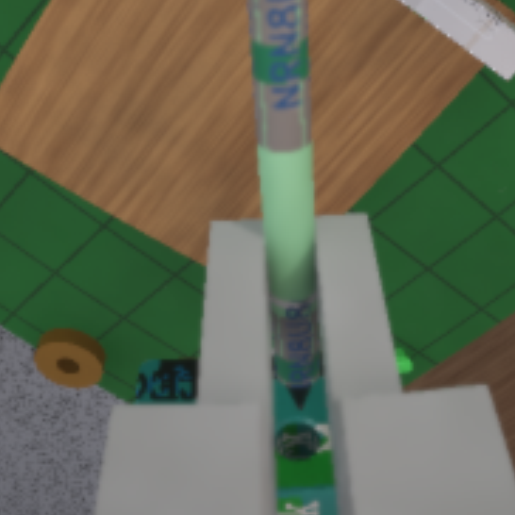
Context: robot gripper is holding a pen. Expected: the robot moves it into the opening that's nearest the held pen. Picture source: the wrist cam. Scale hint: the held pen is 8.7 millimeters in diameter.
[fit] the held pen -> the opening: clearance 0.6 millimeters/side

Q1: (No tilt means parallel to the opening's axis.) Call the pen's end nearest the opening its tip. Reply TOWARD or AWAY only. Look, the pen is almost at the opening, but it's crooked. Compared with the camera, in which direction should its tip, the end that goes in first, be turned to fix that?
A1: AWAY
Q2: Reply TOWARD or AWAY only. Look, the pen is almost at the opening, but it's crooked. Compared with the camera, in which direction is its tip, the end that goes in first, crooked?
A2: TOWARD
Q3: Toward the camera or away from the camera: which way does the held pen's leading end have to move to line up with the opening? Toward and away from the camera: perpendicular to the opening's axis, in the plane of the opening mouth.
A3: Toward
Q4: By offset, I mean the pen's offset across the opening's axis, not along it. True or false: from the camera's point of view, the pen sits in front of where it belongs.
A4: False
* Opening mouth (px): (297, 438)
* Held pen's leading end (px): (300, 408)
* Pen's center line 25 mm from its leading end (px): (295, 324)
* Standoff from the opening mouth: 10 mm
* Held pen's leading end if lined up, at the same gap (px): (295, 413)
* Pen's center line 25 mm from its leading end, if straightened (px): (295, 334)
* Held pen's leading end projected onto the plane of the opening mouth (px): (302, 434)
